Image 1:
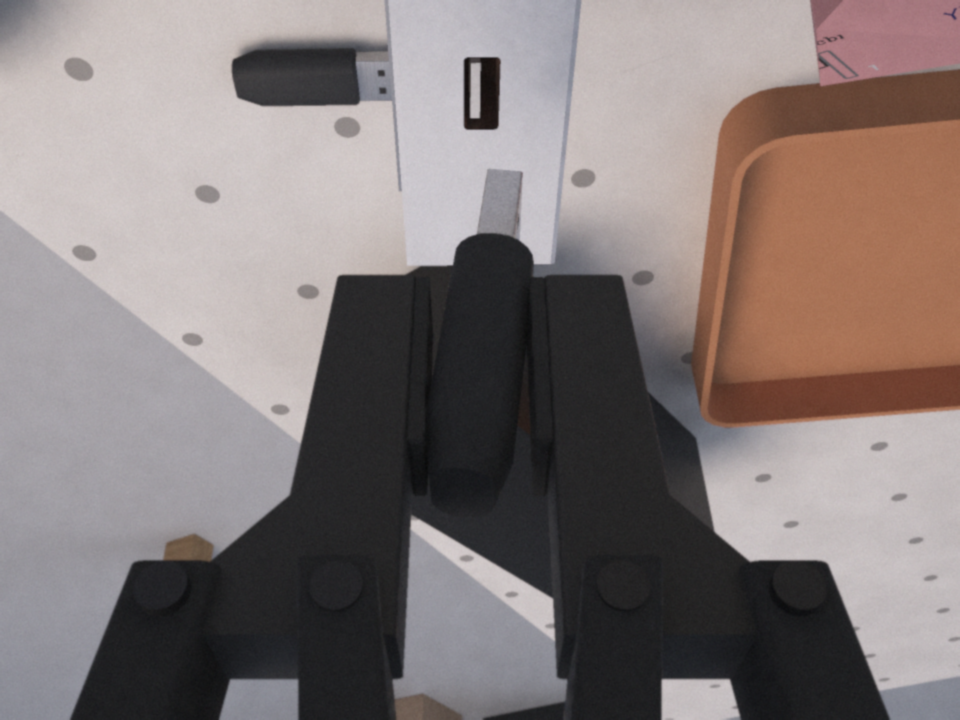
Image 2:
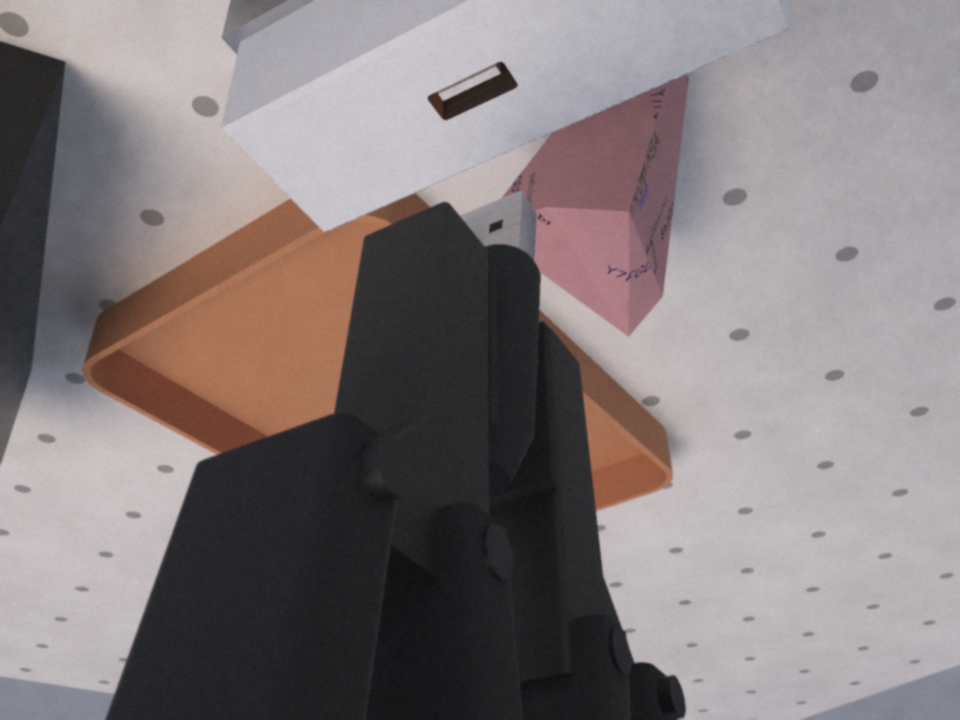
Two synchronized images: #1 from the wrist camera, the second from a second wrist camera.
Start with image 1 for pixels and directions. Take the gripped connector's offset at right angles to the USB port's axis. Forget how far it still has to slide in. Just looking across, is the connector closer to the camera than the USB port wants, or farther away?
closer
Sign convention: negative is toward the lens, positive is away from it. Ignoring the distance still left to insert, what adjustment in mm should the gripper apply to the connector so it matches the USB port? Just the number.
1
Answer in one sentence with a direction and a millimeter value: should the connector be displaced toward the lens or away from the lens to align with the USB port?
It should be displaced 1 mm away from the lens.
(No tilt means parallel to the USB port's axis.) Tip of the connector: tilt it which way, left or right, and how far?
8.3° to the left
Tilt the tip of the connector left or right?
Left
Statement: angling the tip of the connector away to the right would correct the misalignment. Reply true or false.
false
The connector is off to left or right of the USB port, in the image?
Right
